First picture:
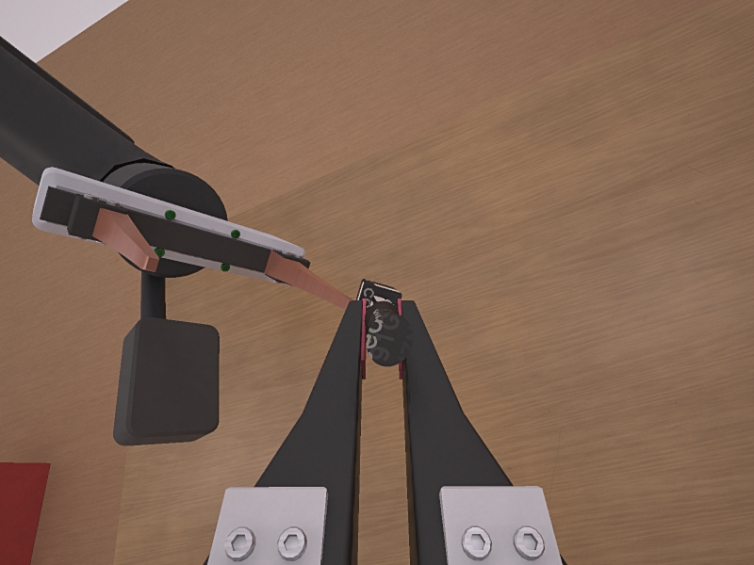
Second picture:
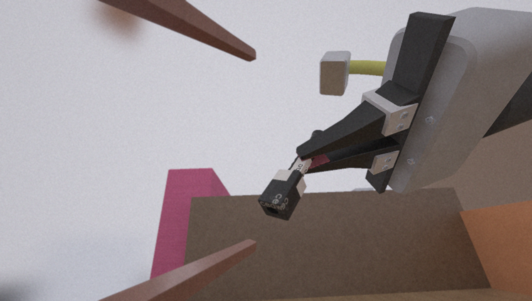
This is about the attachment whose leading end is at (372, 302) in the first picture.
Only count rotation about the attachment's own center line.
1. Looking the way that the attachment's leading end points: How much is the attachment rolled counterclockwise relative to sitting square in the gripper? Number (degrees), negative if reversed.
-17
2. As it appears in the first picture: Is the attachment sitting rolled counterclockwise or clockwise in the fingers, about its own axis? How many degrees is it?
Clockwise, 17°
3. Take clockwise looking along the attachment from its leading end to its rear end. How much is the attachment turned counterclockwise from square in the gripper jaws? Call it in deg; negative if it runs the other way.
17
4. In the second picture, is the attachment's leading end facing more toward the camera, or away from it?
Toward
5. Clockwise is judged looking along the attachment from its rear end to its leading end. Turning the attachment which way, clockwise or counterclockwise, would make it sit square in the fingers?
Counterclockwise
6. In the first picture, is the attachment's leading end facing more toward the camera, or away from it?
Away
